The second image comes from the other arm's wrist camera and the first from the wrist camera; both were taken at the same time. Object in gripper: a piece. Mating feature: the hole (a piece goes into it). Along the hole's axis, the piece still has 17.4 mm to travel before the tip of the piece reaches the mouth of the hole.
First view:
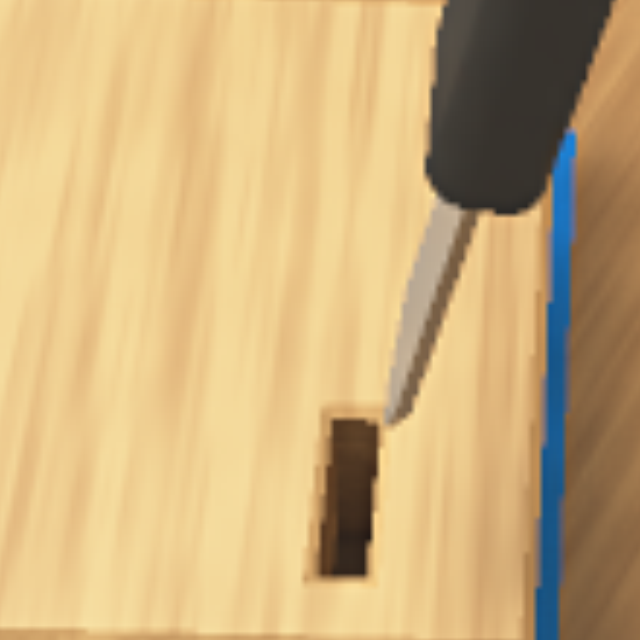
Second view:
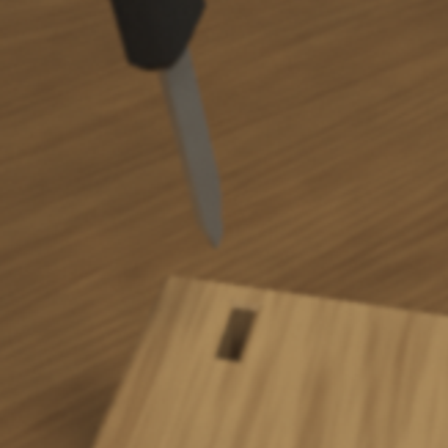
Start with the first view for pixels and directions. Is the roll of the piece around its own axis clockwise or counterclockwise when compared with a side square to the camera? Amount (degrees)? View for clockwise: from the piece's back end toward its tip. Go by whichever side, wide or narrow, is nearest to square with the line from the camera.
12° counterclockwise
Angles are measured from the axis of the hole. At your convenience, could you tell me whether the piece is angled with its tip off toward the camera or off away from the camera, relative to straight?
Toward
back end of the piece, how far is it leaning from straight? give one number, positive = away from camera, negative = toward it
+3°
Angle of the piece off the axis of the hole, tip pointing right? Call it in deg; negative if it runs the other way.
-11
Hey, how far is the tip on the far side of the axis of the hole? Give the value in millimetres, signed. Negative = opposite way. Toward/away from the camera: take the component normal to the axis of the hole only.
-1.7
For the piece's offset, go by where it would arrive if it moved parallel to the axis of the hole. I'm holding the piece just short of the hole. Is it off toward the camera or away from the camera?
It's off toward the camera.
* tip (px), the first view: (389, 406)
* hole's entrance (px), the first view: (349, 492)
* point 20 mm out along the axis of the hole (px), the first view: (345, 372)
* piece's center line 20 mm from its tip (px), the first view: (438, 259)
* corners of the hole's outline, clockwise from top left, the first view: (331, 414), (381, 415), (367, 575), (315, 573)
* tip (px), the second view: (218, 241)
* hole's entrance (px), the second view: (235, 330)
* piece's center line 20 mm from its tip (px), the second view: (193, 140)
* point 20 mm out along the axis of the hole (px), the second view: (238, 236)
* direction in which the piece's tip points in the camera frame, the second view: [0.32, 0.71, 0.62]
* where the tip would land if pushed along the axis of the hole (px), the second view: (217, 321)
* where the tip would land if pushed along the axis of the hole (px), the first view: (390, 510)
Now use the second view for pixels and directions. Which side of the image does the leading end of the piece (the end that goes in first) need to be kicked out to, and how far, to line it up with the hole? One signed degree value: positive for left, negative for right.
11°
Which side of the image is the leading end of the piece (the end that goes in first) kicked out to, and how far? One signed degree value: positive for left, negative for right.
-11°
